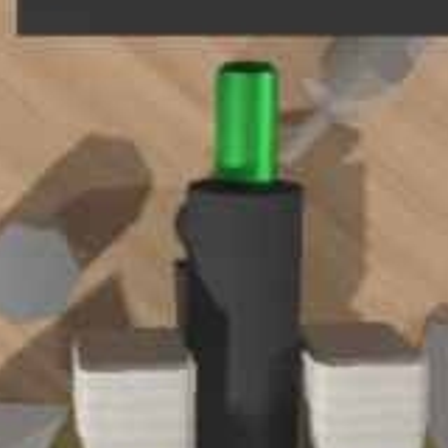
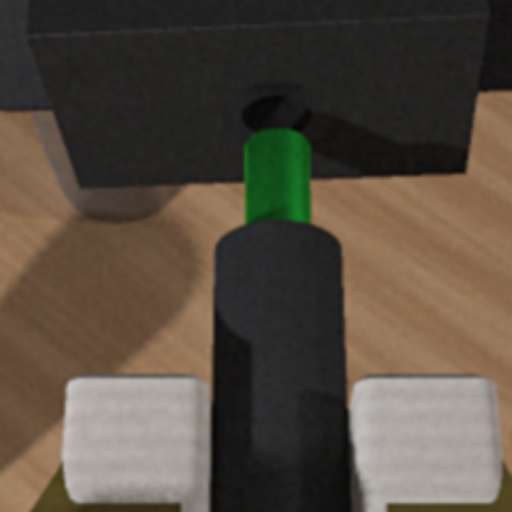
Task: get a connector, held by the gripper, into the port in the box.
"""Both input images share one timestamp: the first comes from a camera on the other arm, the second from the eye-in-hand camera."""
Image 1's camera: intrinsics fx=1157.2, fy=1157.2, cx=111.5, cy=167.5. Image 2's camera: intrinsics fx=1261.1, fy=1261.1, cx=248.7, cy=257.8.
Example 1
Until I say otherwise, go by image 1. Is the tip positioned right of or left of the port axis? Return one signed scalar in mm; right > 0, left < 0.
0.1

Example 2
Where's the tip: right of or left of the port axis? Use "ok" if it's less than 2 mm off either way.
ok

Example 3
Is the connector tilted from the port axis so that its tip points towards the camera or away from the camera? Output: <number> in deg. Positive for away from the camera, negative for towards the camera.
0
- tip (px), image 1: (247, 62)
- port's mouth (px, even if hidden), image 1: (247, 31)
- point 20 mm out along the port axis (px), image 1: (243, 255)
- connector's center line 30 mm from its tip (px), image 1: (241, 390)
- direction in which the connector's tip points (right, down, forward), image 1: [0.00, -0.99, -0.15]
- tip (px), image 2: (277, 139)
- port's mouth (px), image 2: (276, 116)
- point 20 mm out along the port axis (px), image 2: (279, 324)
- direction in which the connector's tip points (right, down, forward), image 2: [0.00, -0.87, 0.49]
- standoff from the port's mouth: 2.6 mm
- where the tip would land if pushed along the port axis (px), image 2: (277, 114)
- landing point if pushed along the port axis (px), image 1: (248, 31)

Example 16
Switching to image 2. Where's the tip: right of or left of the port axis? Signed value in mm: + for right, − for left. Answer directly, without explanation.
0.0
